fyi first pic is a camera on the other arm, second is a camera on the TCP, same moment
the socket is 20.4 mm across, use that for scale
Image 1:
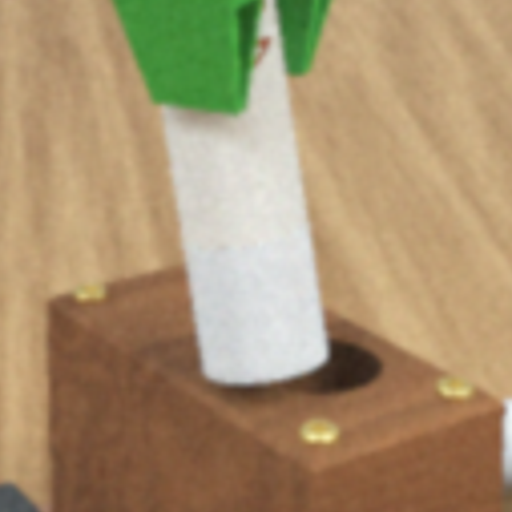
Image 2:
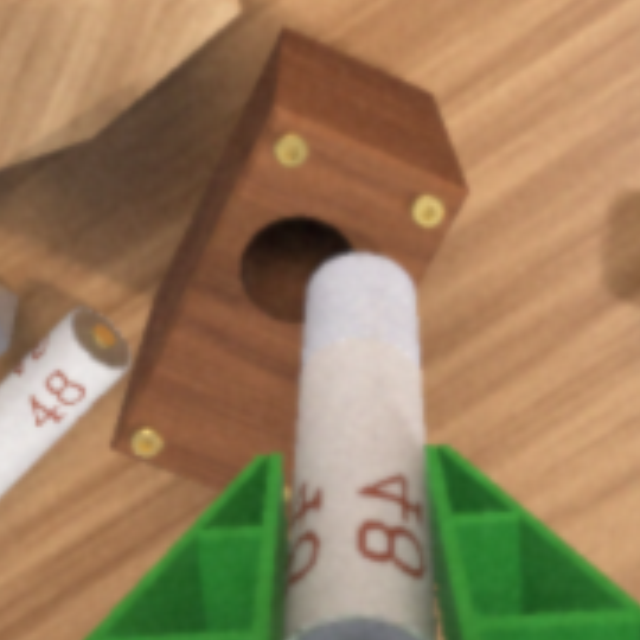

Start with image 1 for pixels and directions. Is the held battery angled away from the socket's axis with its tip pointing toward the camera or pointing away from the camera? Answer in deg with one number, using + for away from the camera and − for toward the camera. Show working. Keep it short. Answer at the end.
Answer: If it were straight, the held battery would be seen about 65° from end-on
It's seen about 73° from end-on
Its rear end leans 73 - 65 = 8° away from the camera, so its tip points toward the camera
=> -8

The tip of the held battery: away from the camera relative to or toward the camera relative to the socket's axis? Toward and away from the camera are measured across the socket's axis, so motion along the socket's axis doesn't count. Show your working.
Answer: Image 1: tip at [266, 364], socket at [315, 365]
Image 2: tip at [361, 296], socket at [299, 270]
Let g be the gap along the axis, d the offset away from image 1's camera, and s the offset to the right in image 1
s ≈ -7.5 mm
In image 1 it looks -0.2 mm out along the axis: 0.91 g + 0.42 d + 0.01 s = -0.2
In image 2 it looks 10.6 mm across the axis (right is positive): -0.88 d - 0.48 s = 10.6
Solving: g = 3.5 mm, d = -8.0 mm
=> Toward

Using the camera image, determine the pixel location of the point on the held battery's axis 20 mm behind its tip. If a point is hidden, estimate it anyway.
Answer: [245, 233]

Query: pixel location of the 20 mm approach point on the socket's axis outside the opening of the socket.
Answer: [318, 242]

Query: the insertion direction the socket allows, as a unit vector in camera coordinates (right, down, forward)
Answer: [0.00, 0.96, 0.29]

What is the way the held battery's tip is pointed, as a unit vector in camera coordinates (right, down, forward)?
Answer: [0.15, 0.98, 0.15]

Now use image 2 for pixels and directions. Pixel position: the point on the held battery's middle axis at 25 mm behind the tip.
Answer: [360, 406]

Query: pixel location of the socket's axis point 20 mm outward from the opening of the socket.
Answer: [297, 330]

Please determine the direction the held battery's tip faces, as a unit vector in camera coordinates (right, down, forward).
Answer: [0.04, -0.47, 0.88]

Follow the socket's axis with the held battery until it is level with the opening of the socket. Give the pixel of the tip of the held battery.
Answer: [360, 286]

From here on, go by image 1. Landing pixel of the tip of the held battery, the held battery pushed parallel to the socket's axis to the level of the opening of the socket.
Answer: [265, 386]

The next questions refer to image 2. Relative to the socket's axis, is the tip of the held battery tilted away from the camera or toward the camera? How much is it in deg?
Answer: 12° toward

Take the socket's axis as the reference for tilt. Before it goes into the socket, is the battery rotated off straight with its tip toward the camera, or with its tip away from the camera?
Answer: It's rotated with its tip toward the camera.
